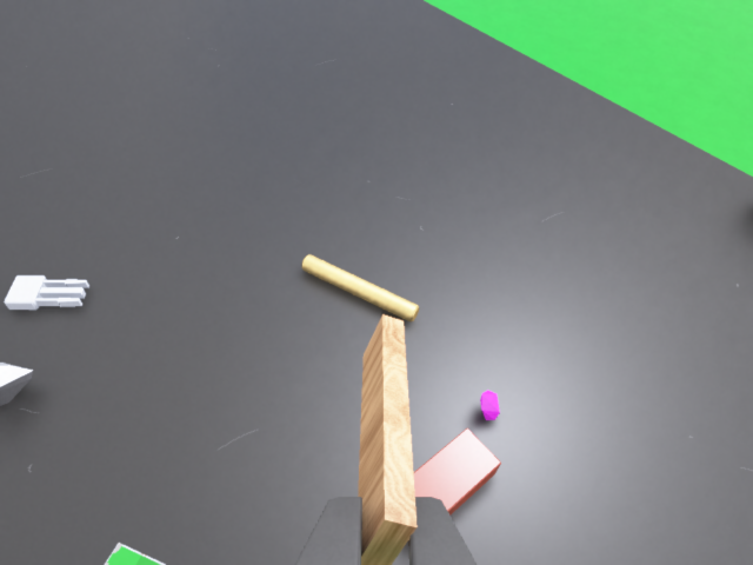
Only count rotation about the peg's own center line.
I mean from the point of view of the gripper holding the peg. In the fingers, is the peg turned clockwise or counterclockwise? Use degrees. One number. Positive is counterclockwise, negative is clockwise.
-21
